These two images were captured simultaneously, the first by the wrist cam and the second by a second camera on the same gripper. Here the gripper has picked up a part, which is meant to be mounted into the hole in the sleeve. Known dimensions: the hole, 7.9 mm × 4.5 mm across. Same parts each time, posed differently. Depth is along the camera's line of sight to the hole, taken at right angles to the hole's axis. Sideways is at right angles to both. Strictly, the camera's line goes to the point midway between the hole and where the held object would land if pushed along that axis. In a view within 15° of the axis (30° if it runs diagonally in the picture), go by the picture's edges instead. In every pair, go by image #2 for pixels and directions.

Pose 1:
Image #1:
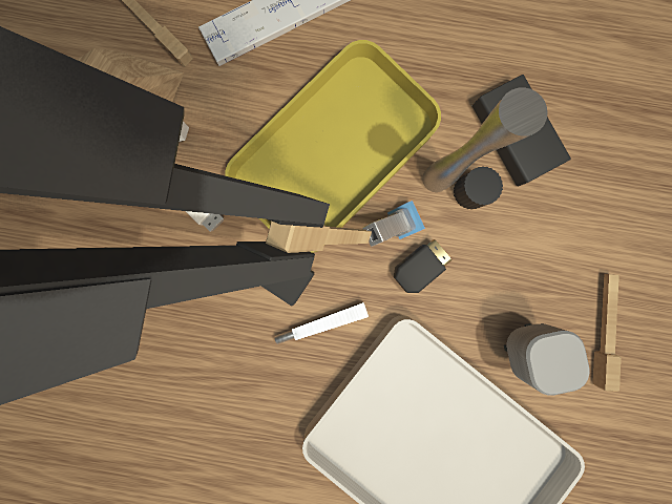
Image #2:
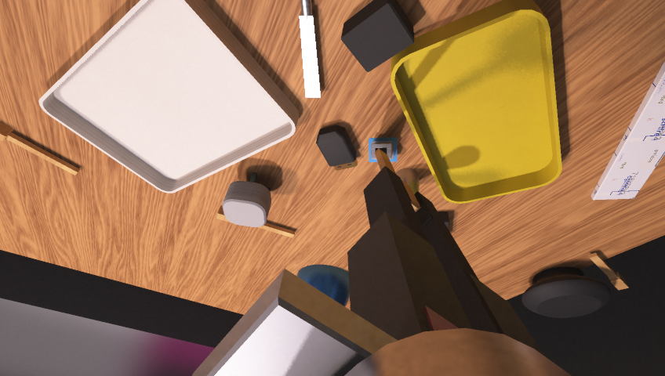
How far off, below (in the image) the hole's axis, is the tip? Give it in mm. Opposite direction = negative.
1.5

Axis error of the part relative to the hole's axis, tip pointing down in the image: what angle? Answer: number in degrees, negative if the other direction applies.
-14.6

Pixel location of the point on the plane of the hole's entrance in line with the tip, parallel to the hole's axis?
(381, 153)

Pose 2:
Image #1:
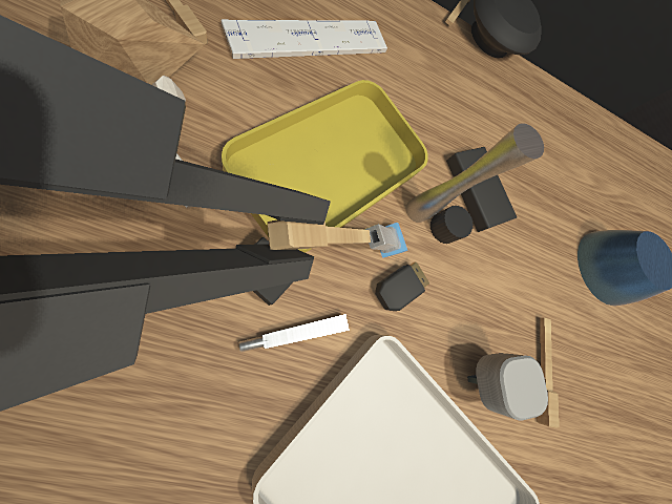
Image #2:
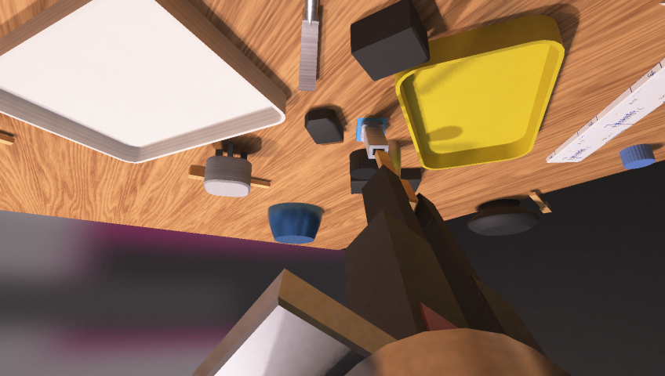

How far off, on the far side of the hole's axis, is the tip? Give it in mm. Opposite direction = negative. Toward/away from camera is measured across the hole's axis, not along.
-2.3

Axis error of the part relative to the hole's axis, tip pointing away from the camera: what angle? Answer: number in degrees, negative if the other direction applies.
5.8

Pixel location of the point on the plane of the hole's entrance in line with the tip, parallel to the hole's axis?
(379, 148)
